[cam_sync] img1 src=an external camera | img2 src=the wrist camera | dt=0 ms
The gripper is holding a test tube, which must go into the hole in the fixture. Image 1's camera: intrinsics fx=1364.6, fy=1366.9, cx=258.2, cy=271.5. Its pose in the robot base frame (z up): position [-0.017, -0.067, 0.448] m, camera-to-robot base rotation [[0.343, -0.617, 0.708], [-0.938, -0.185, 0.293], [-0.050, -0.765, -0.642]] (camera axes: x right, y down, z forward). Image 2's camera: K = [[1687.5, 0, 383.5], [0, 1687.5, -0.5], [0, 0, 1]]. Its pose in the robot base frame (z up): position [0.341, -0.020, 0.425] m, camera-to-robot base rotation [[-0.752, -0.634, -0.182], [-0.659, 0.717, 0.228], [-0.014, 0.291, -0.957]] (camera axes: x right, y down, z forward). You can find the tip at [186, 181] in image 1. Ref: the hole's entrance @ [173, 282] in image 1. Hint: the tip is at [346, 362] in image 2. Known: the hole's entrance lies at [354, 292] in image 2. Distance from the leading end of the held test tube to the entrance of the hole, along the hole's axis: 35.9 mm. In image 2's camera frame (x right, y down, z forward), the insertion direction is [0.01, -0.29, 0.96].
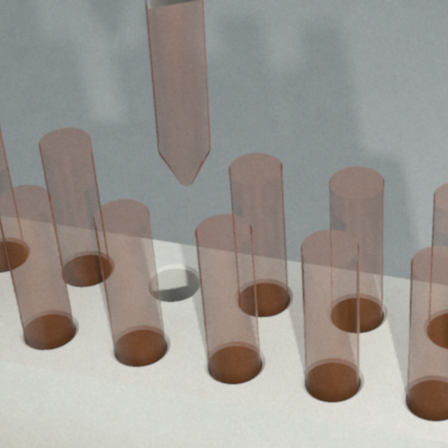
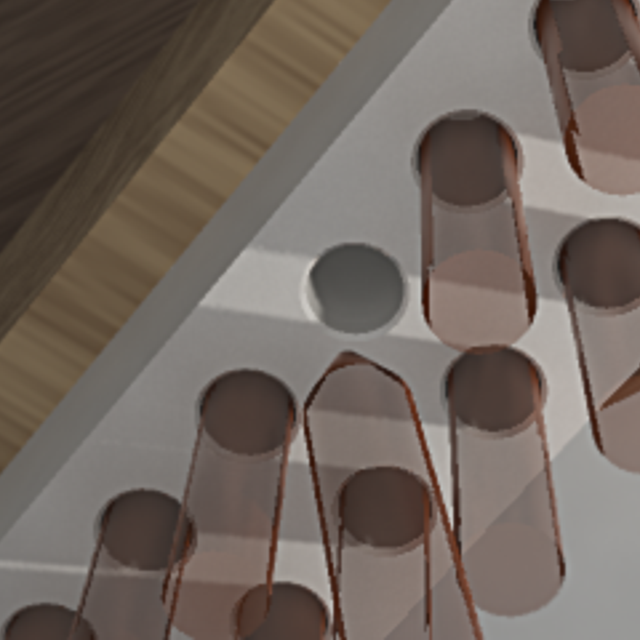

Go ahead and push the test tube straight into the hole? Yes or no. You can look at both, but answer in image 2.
No. Tilt the test tube's tail end 9° left, pivoting on its tip. Shift the test tube 7.4 mm to the far side. Then push it straight in.
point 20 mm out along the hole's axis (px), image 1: [167, 231]
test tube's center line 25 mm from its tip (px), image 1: [182, 116]
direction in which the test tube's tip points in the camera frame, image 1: [0.01, 0.66, 0.75]
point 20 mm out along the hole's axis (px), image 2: [350, 353]
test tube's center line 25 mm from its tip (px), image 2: [370, 463]
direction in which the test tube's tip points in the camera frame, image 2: [-0.14, -0.30, 0.94]
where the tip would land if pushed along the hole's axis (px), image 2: [354, 250]
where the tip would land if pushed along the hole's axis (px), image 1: [196, 276]
